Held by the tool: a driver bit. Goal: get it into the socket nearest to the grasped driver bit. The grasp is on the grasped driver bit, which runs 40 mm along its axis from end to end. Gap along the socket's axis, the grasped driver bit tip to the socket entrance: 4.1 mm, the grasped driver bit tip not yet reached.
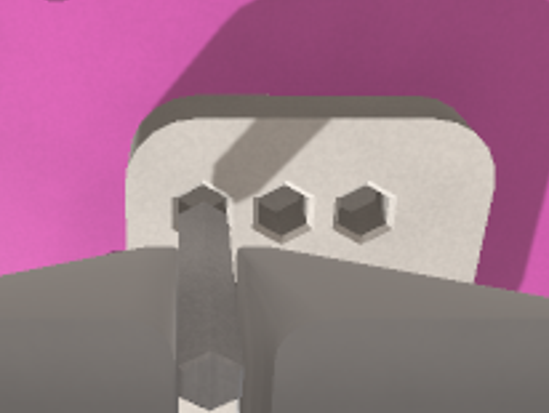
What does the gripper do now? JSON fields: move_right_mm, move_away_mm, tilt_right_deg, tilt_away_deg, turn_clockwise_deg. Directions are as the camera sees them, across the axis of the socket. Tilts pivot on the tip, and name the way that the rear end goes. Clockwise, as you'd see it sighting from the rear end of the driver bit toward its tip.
{"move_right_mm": 0.0, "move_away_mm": -0.2, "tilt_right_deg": 0, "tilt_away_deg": 0, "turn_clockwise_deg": 0}

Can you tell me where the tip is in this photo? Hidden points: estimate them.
(203,225)

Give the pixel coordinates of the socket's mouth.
(202,213)

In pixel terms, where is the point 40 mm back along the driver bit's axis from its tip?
(210,384)

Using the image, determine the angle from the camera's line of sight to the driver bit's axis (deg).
26°

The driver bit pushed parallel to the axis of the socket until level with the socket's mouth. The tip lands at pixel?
(202,214)

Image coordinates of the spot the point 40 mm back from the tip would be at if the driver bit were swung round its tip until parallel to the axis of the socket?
(209,383)
